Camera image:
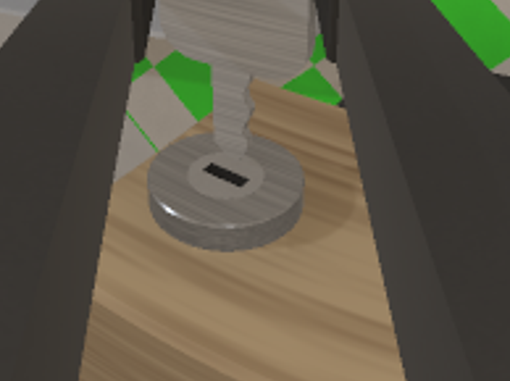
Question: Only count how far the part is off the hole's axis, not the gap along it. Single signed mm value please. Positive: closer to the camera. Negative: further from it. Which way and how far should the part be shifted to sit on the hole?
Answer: 3.4

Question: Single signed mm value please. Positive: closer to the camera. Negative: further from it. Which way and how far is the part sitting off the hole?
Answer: -3.4

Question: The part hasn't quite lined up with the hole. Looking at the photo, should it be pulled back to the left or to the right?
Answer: It should be pulled back to the left.

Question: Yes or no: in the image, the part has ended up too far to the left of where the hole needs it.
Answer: No
